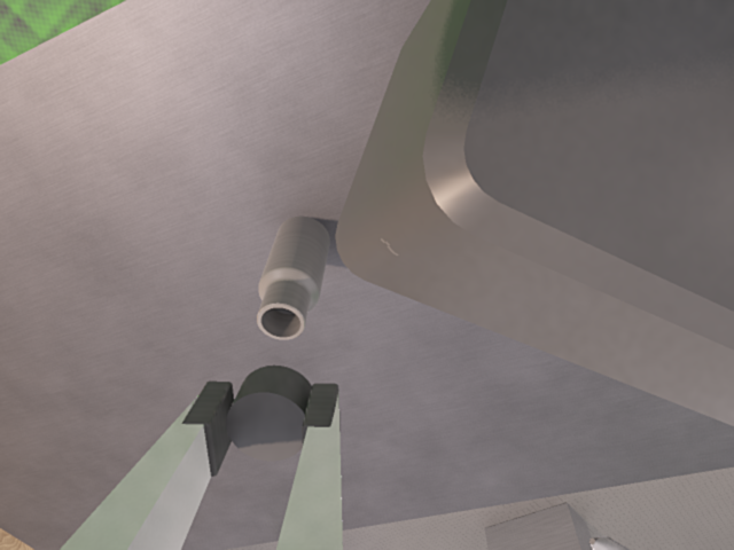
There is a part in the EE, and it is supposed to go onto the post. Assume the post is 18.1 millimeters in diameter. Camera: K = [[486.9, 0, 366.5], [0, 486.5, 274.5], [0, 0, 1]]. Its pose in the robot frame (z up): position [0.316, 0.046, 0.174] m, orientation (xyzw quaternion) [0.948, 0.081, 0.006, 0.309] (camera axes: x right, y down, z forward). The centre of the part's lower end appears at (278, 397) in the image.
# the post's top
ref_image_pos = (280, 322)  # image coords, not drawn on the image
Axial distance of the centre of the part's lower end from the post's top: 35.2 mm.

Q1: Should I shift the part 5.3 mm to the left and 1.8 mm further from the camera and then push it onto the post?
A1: No. Swing the part's rear end 4 degrees to the right and 15 degrees further from the camera, pivoting on its leading end. Then make that move, and push it straight on.
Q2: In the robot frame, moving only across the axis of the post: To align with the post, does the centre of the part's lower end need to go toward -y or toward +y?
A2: -y
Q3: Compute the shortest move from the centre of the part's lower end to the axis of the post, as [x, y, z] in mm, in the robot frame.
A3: [-5.4, -1.2, 0.0]
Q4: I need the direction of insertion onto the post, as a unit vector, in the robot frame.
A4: [0.00, 0.00, -1.00]
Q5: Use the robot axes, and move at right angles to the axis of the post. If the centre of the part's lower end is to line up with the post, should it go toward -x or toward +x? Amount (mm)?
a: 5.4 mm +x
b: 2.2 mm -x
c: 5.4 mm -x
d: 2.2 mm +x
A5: c
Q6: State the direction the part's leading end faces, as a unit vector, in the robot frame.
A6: [0.04, -0.26, -0.97]
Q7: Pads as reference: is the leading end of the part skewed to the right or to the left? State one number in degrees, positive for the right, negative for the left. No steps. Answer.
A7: 0
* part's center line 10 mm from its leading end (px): (270, 417)
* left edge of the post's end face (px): (256, 317)
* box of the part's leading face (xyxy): [240, 364, 315, 428]
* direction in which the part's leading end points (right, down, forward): [0.04, -0.35, 0.93]
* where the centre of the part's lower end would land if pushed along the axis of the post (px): (295, 322)
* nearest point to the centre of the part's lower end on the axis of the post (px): (260, 397)
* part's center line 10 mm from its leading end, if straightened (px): (271, 424)
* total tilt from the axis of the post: 15 degrees
